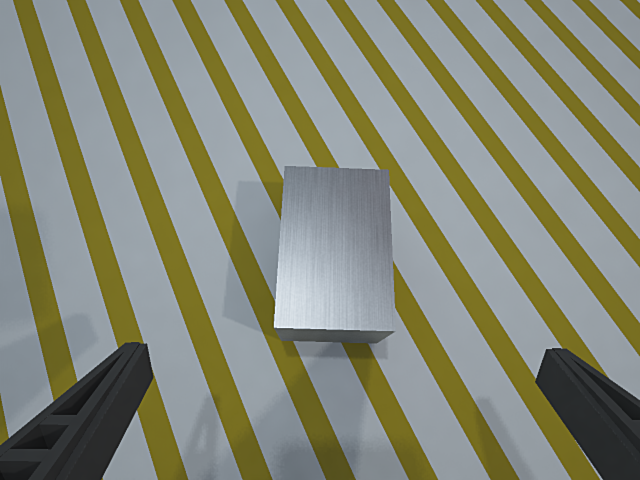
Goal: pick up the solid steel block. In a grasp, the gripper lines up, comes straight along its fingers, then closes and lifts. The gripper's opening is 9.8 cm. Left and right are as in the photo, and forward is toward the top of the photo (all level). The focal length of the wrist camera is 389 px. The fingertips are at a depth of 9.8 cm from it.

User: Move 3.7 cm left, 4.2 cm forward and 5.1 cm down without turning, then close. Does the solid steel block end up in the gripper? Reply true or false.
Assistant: false

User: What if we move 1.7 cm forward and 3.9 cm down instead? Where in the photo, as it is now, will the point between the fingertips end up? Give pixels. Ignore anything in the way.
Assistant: (336, 318)

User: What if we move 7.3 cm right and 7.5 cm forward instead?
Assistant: (564, 121)

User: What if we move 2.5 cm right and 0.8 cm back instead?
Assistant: (451, 395)

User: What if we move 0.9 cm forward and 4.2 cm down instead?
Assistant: (335, 343)

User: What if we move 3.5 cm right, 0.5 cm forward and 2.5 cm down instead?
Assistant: (447, 351)

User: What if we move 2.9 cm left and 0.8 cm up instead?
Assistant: (224, 360)

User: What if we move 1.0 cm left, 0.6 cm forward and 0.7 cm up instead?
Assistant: (306, 332)
